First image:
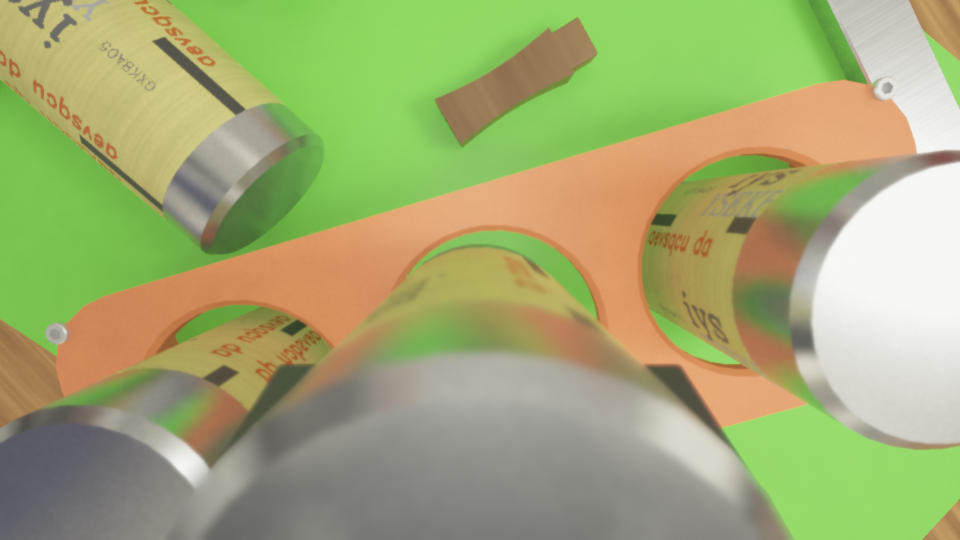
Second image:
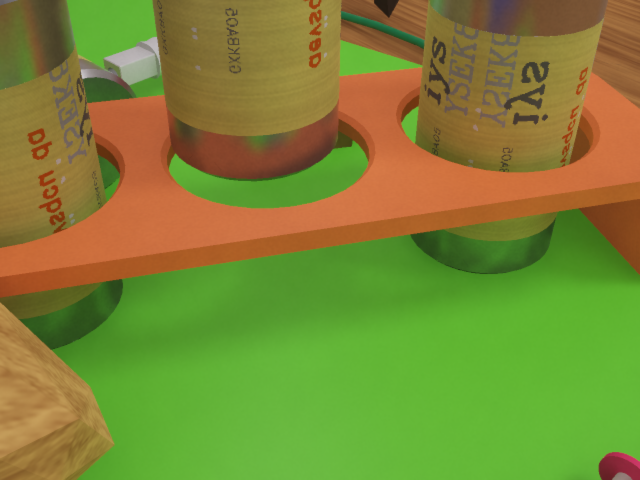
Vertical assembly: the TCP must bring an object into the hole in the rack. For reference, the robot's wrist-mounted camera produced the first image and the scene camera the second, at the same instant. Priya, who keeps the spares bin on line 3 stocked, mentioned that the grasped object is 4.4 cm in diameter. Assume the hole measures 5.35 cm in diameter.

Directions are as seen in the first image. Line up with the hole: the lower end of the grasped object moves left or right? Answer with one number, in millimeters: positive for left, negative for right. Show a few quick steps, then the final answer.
Leading end at [479, 332], hole at [494, 338]
Gap along the axis ≈ 1.0 mm
Pushed straight in, it lands at [479, 331]
Its miss has a component of 14.9 px left
Scale that way ≈ 4.04 px/mm
Offset = 14.9 / 4.04 = 3.7 mm
Answer: -3.7
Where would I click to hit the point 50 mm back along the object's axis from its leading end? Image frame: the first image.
[479, 419]
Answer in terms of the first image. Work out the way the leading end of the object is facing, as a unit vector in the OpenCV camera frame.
[0.00, -0.13, 0.99]
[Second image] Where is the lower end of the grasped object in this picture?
[255, 140]
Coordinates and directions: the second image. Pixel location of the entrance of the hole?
[268, 147]
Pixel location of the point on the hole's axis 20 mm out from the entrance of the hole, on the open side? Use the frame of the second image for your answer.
[265, 77]
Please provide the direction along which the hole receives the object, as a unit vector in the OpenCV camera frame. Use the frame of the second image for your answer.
[-0.01, 0.80, 0.61]
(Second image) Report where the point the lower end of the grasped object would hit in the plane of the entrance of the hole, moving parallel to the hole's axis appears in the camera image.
[255, 143]
